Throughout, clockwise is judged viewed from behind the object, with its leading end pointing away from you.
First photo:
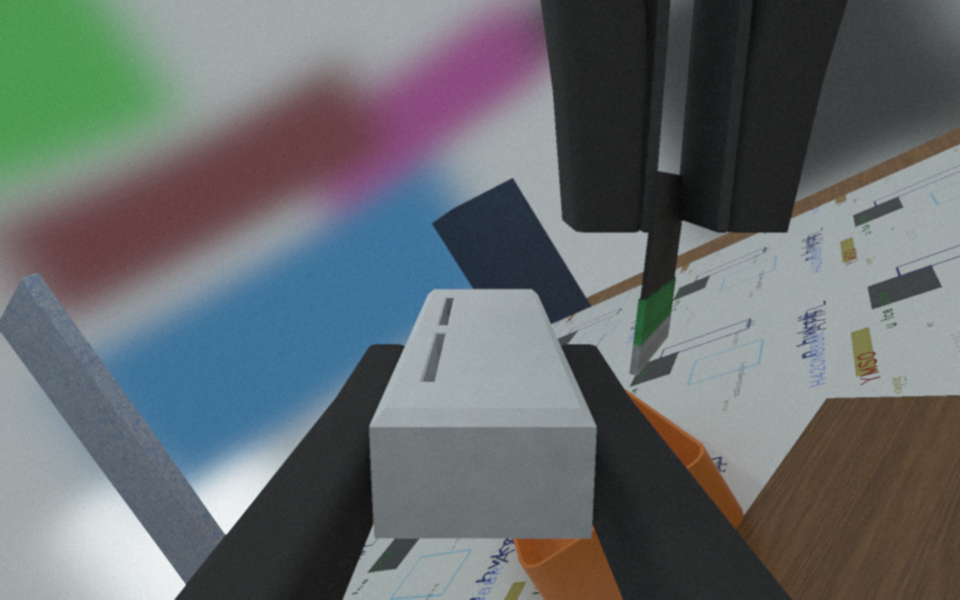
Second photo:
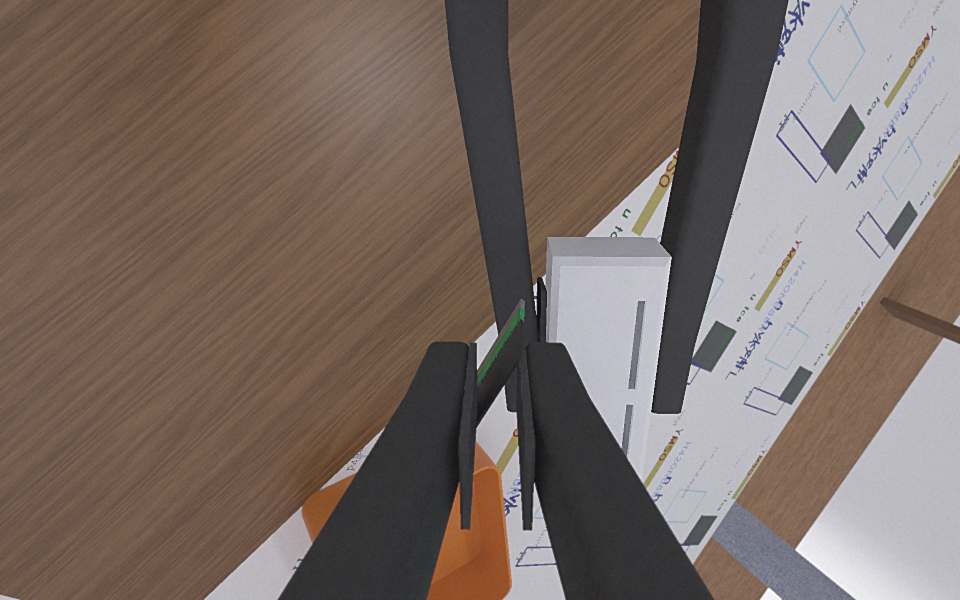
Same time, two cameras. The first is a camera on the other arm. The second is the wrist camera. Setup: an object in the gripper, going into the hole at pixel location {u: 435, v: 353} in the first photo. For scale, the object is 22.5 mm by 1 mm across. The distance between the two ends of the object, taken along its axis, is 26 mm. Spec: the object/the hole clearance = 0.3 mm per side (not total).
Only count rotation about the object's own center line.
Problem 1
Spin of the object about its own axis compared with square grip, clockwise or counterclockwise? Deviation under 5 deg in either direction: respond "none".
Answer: Clockwise
